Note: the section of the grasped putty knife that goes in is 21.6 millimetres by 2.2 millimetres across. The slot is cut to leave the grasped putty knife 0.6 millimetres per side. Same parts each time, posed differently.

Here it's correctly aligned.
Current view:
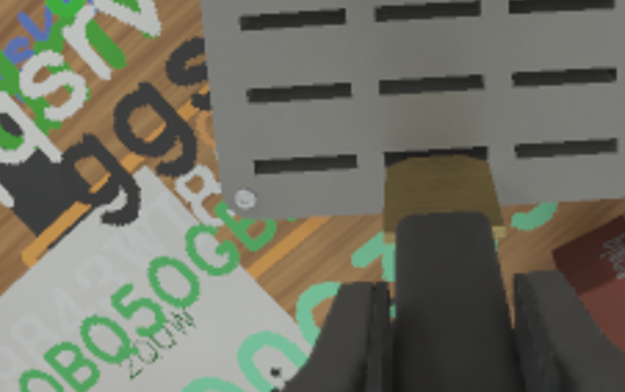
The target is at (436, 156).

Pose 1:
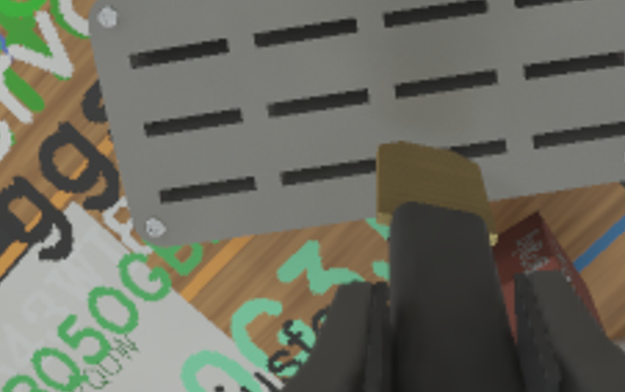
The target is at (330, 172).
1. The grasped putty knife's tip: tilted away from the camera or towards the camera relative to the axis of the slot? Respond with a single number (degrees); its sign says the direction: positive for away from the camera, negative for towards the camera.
-1
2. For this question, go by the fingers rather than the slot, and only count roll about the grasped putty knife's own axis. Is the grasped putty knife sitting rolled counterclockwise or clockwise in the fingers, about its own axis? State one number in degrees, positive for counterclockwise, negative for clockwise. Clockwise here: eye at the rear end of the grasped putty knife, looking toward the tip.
-16
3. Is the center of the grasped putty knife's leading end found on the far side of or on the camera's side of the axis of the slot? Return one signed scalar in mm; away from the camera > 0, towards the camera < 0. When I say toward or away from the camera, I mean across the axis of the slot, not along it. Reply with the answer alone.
-9.6
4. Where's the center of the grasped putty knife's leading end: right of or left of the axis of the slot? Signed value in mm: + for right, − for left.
+20.6
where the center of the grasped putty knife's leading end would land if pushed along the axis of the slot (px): (425, 138)
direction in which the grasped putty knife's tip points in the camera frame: [-0.04, -0.31, 0.95]

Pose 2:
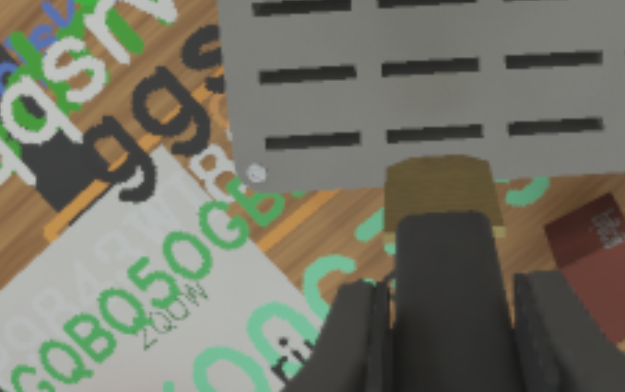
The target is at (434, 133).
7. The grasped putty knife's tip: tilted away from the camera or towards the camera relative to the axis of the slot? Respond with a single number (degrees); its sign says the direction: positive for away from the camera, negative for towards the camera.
0
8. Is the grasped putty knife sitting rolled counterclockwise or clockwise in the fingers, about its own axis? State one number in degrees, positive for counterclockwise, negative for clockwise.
0
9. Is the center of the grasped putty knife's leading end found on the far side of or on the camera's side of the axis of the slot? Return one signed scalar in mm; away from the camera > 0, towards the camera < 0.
-0.3
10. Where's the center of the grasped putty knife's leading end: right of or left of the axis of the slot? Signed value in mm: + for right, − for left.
-0.1
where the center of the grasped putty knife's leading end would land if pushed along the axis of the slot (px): (434, 132)
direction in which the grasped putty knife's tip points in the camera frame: [-0.01, -0.29, 0.96]

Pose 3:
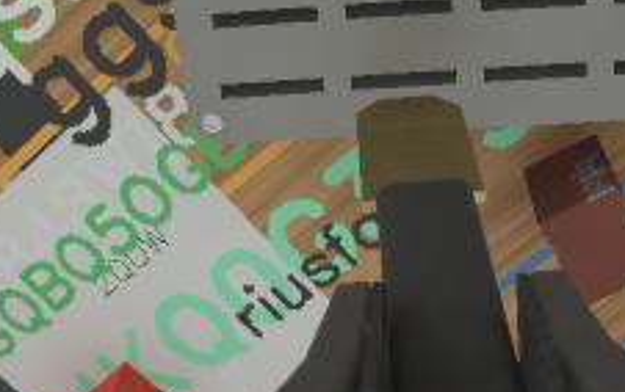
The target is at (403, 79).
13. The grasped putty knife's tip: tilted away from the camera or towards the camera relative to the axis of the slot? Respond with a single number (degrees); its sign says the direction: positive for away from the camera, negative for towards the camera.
-3
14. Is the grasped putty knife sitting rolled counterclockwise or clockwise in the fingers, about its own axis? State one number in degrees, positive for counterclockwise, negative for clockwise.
0
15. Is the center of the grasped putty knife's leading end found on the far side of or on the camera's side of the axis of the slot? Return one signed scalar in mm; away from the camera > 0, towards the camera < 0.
+2.5
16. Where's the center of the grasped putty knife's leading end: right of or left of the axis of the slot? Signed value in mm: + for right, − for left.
+0.4
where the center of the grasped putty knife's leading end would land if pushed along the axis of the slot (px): (405, 90)
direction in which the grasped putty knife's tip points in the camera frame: [-0.08, -0.42, 0.90]

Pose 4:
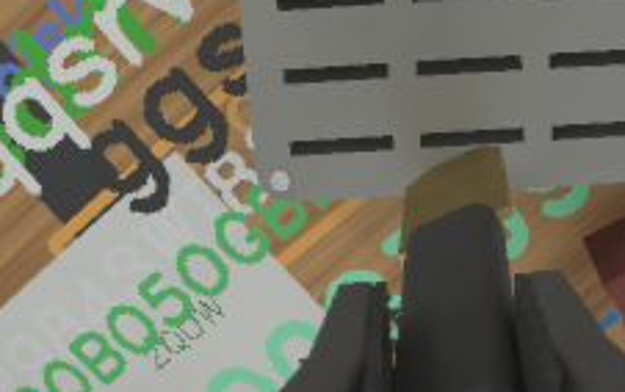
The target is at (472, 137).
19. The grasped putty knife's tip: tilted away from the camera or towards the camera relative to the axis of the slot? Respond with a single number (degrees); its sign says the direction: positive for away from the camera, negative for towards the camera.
0
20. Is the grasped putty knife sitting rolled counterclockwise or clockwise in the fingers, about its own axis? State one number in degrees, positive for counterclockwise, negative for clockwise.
+23
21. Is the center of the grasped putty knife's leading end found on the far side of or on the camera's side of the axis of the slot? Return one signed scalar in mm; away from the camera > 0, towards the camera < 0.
+3.5
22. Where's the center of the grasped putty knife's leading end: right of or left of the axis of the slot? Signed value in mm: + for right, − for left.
-4.9
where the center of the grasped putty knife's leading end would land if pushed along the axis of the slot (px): (453, 157)
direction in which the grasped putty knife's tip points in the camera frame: [0.02, -0.28, 0.96]
